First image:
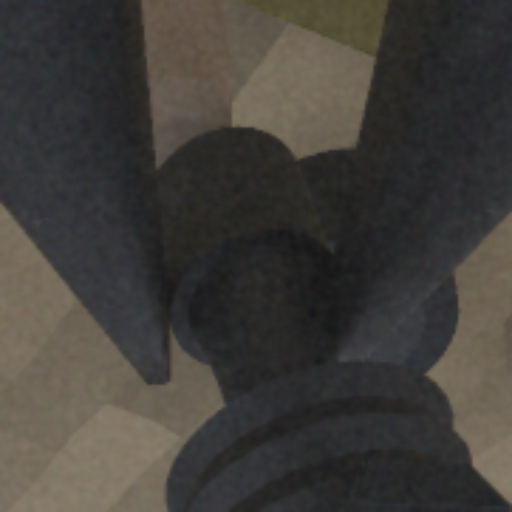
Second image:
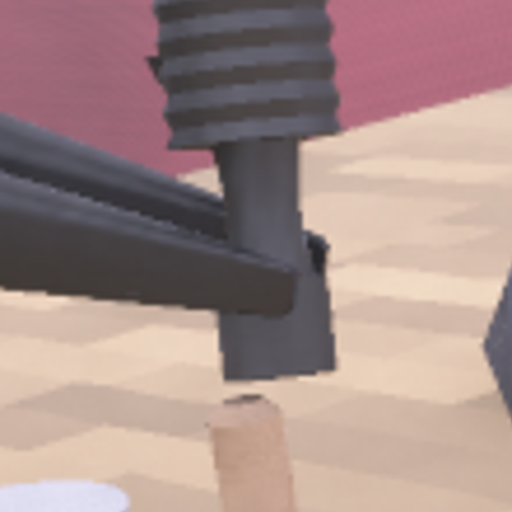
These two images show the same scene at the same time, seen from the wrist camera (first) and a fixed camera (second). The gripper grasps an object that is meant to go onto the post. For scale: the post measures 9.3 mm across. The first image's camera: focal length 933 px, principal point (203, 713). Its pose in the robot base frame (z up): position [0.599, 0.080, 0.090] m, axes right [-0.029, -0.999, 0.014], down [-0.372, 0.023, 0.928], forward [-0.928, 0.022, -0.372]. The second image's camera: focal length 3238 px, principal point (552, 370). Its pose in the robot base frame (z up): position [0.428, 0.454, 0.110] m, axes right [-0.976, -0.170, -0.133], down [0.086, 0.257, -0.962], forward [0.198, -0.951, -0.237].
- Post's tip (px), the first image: (177, 147)
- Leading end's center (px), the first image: (222, 203)
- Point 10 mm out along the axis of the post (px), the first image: (178, 235)
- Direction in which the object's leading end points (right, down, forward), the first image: [-0.22, -0.90, 0.38]
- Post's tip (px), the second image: (242, 400)
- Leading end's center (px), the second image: (280, 377)
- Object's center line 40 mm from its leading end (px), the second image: (246, 51)
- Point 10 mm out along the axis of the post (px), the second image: (229, 320)
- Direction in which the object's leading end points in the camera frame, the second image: [0.10, 0.99, 0.04]
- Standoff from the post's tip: 1.5 mm
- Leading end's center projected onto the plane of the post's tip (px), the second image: (282, 389)
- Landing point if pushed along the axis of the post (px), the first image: (222, 191)
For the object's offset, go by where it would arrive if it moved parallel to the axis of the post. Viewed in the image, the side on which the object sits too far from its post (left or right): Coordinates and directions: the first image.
Right
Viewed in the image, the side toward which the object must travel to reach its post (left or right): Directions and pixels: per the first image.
Left
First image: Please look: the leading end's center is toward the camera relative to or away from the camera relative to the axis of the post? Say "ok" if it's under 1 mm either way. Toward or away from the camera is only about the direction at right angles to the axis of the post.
Away
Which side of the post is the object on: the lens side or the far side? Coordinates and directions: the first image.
the far side
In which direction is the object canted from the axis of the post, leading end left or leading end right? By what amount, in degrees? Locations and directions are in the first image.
Left, 11.8°
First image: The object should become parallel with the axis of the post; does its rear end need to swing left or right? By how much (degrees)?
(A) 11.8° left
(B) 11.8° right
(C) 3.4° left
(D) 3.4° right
A
